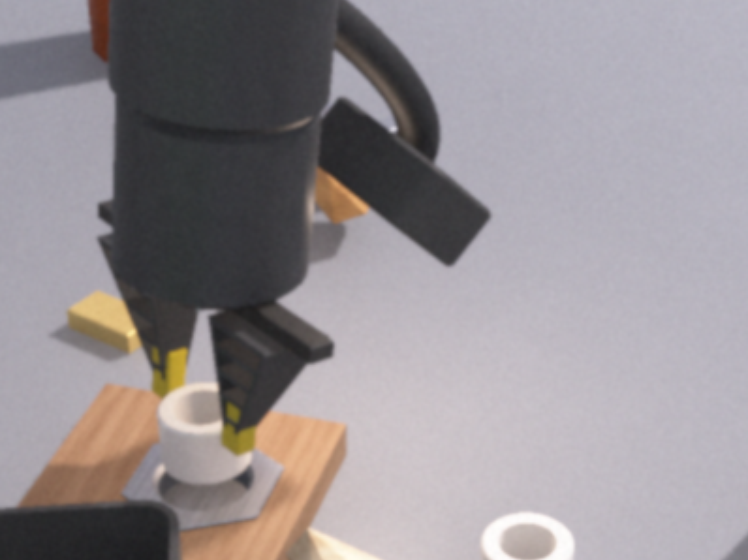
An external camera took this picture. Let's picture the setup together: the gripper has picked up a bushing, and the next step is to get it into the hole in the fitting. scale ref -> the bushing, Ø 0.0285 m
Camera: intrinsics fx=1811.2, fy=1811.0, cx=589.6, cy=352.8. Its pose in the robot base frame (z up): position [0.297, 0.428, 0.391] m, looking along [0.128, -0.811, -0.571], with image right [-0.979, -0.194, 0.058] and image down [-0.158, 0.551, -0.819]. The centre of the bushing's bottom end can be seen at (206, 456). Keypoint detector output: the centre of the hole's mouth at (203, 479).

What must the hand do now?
Shift the bushing 1.6 mm left and 5.0 mm to the near side. Then guide it straight in.
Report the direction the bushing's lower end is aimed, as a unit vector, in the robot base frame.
[-0.01, 0.00, -1.00]
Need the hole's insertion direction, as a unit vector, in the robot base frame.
[0.00, 0.00, -1.00]
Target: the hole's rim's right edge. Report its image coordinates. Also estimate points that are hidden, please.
(249, 474)
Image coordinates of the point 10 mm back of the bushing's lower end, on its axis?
(204, 432)
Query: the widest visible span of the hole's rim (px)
92 px
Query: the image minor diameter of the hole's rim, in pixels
56 px
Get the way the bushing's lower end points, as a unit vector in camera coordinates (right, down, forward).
[-0.05, 0.82, 0.57]
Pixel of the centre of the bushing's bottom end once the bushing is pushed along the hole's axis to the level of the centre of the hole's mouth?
(207, 468)
